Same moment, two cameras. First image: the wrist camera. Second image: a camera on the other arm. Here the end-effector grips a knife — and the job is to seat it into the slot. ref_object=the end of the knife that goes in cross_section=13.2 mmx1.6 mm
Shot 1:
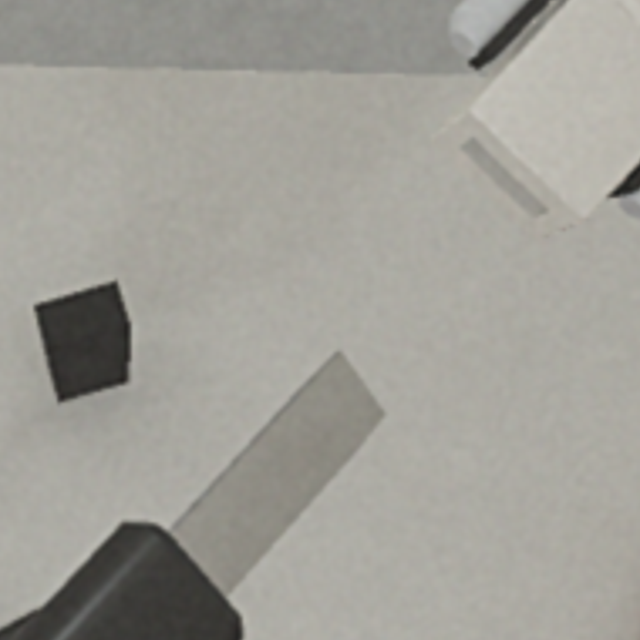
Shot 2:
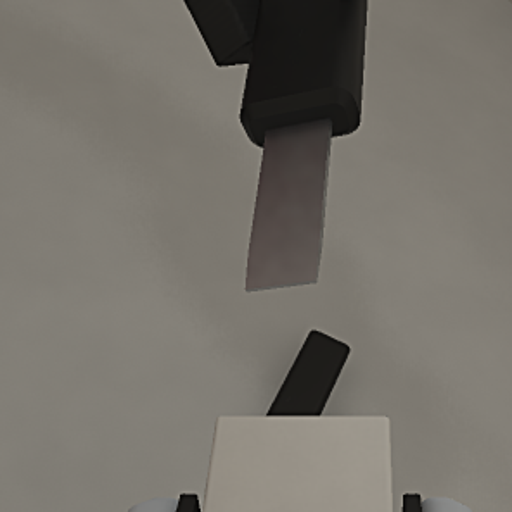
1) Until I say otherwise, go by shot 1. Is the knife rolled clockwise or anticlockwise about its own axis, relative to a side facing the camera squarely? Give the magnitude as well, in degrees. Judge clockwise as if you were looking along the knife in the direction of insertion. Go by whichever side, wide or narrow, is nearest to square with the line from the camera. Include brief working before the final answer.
Across its leading end, its midline runs from (339, 350) to (384, 414)
Square to the camera, that would run from (327, 356) to (397, 410)
So it's rolled about 30° clockwise
Answer: 30° clockwise
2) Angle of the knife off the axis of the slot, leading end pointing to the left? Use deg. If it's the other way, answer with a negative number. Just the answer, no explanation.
0
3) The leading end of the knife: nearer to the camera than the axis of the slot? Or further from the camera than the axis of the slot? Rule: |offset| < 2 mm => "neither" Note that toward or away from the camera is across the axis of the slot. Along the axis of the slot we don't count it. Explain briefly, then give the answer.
Shot 1: leading end at (362, 383), slot at (503, 178)
Shot 2: leading end at (280, 286), slot at (305, 437)
Let g be the gap along the axis, d the offset away from shot 1's camera, and s the offset to the right in shot 1
s ≈ 4.8 mm
In shot 1 it looks 30.9 mm out along the axis: 0.83 g + 0.56 d - 0.01 s = 30.9
In shot 2 it looks 25.5 mm out along the axis: 0.83 g - 0.55 d + 0.09 s = 25.5
Solving: g = 33.7 mm, d = 5.3 mm
Answer: Further
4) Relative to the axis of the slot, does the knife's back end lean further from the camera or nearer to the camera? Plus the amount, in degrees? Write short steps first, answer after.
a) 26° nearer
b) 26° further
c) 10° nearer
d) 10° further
If it were straight, the knife would be seen about 69° from end-on
It's seen about 59° from end-on
Its back end leans 69 - 59 = 10° nearer to the camera, so its leading end points further from the camera
Answer: c
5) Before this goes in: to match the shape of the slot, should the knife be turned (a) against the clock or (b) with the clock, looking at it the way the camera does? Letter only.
a
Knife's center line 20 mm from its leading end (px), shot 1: (277, 476)
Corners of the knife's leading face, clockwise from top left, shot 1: (337, 351), (341, 350), (386, 414), (382, 414)
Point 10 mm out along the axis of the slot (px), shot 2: (308, 380)
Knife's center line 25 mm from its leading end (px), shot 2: (293, 178)
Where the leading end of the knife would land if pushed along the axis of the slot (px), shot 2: (264, 453)
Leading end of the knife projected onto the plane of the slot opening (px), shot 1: (515, 215)
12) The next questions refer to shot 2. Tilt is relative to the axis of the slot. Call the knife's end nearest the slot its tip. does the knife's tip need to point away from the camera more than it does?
no
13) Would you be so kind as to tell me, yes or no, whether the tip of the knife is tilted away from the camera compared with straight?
Yes
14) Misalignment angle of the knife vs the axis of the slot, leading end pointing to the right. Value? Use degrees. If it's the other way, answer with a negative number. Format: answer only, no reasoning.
-1
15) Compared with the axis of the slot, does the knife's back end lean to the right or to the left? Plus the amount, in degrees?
1° right
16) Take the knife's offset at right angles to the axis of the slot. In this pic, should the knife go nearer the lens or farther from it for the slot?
Nearer
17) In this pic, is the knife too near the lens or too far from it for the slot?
Too far
